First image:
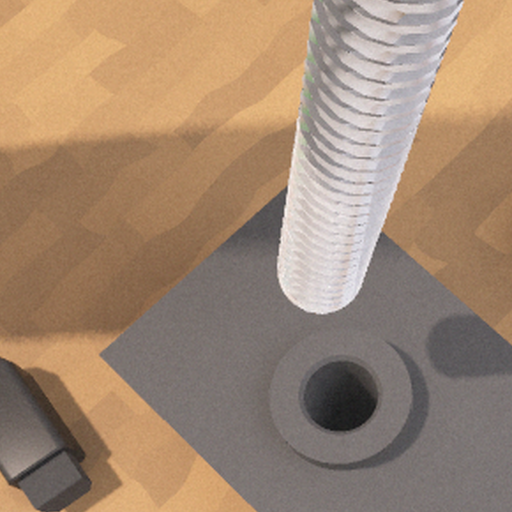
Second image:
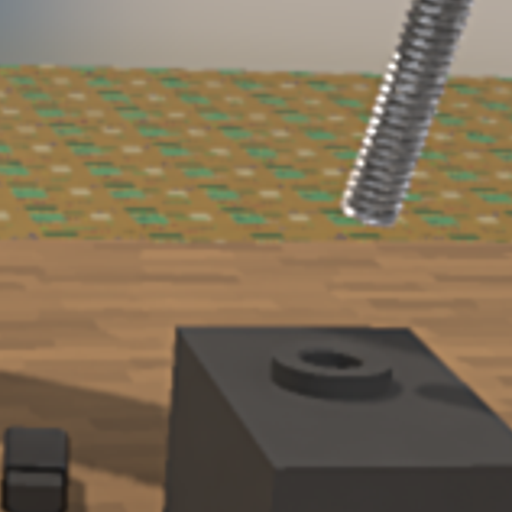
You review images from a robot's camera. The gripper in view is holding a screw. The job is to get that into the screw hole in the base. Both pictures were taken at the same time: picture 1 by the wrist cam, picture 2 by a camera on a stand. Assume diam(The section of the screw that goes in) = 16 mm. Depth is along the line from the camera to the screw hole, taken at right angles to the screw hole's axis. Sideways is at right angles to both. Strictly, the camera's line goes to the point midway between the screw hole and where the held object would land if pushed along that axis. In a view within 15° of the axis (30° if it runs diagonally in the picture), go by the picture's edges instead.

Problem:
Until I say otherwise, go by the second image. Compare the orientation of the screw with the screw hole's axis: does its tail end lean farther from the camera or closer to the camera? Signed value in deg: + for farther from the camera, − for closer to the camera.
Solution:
-8

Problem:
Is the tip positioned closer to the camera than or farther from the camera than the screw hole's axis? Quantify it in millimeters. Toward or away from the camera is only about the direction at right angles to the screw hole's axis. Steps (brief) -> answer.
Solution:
The second image: tip at [368, 215], screw hole at [332, 357]
The first image: tip at [319, 276], screw hole at [340, 394]
Let g be the gap along the axis, d the offset away from the second image's camera, and s the offset to the right in the second image
s ≈ 5.6 mm
In the second image it looks 38.5 mm out along the axis: 0.96 g + 0.29 d = 38.5
In the first image it looks 22.1 mm out along the axis: 0.34 g + 0.94 d + 0.1 s = 22.1
Solving: g = 37.3 mm, d = 9.4 mm
=> farther, 9.4 mm

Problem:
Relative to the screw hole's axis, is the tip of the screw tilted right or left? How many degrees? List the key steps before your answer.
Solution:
Tip at [368, 215]
50 mm back along its center line: [429, 37]
If it were straight, that would be at [387, 23]
The difference has a component of 42.5 px right
At about 3.91 px/mm, that's 42.5 / 3.91 = 10.9 mm
Its tail end leans asin(10.9 / 50) = 13° that way, so its tip points left
=> left, 13 degrees
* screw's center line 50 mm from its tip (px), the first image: [359, 113]
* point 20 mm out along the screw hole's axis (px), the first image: [328, 363]
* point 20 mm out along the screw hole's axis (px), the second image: [339, 285]
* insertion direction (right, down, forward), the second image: [-0.07, 0.91, 0.40]
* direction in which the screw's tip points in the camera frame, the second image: [-0.27, 0.81, 0.52]
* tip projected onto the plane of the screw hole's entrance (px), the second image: [354, 349]
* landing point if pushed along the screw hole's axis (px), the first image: [343, 349]

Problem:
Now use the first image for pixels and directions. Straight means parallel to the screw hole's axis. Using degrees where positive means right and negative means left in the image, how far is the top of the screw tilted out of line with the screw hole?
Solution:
14°

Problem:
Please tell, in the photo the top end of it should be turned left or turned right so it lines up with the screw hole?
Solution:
left
